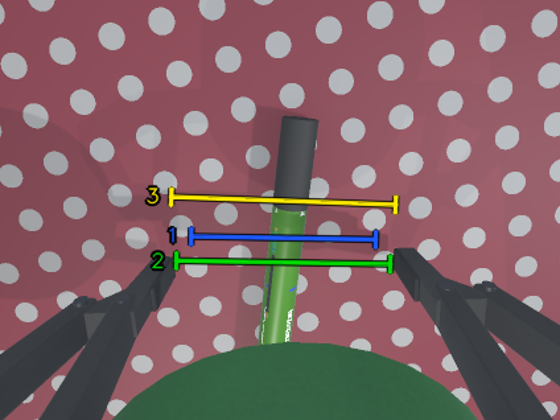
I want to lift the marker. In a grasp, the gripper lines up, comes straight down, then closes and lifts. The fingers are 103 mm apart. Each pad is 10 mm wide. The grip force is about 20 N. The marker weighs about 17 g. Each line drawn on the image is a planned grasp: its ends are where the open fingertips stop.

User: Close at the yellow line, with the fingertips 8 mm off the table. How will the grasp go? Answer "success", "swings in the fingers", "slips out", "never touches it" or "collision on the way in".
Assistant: success
